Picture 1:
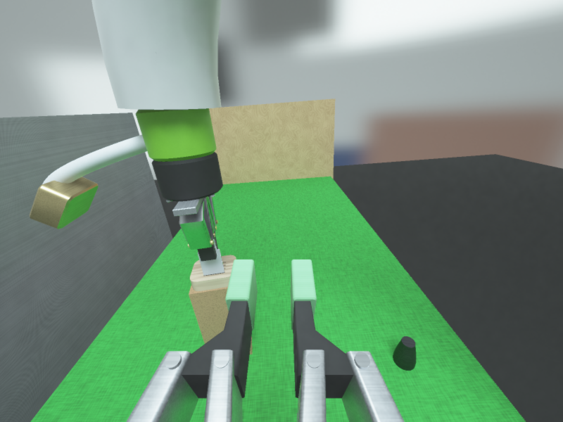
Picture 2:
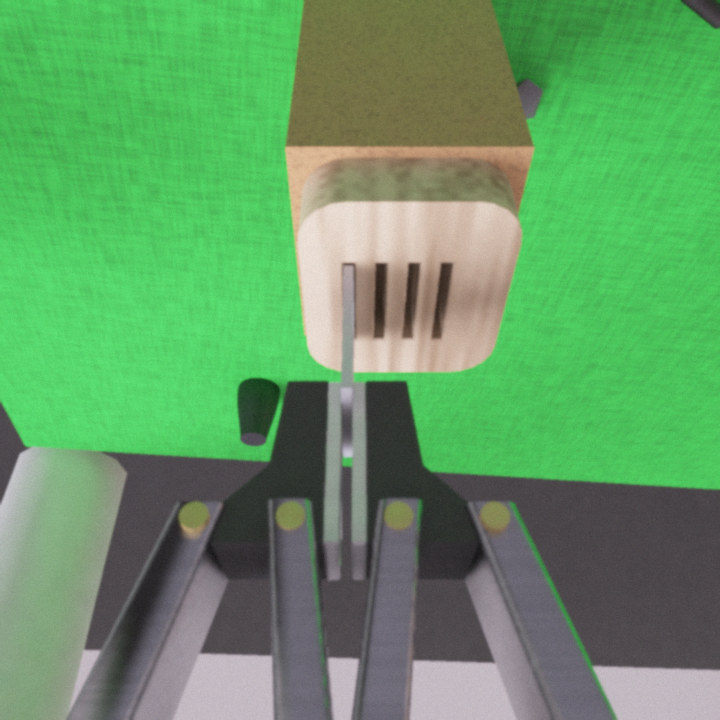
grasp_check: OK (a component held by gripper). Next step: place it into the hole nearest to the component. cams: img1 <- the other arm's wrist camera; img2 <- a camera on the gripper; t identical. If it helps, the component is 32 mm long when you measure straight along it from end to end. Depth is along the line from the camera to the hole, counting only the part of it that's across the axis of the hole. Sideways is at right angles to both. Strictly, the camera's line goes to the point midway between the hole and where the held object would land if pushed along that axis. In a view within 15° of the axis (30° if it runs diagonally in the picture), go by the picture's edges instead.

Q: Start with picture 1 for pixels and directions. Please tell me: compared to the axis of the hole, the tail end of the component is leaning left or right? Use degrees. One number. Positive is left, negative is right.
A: 0
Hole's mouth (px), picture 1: (214, 273)
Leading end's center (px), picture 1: (214, 273)
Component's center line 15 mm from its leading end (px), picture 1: (211, 263)
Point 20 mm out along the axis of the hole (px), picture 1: (210, 259)
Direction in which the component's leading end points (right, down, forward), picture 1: [0.07, 0.90, 0.44]
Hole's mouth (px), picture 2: (349, 303)
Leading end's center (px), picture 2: (349, 304)
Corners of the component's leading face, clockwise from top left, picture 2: (343, 264), (353, 264), (354, 339), (345, 339)
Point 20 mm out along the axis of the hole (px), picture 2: (348, 375)
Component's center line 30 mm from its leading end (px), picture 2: (347, 417)
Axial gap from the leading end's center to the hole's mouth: 0.02 cm
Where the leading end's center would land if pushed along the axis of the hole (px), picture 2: (349, 304)
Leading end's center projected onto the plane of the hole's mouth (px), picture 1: (214, 273)
